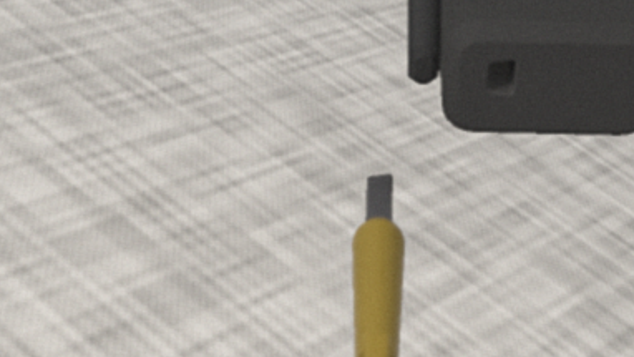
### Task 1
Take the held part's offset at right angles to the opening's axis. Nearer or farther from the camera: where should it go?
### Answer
farther
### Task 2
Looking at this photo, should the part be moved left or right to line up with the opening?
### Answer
It should be moved right.
